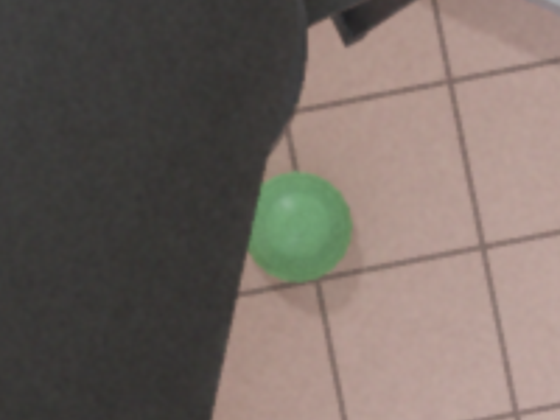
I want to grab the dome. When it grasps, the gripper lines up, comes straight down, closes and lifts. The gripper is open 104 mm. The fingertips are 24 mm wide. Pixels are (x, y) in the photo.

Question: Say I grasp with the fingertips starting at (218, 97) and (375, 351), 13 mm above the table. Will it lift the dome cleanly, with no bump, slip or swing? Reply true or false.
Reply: false
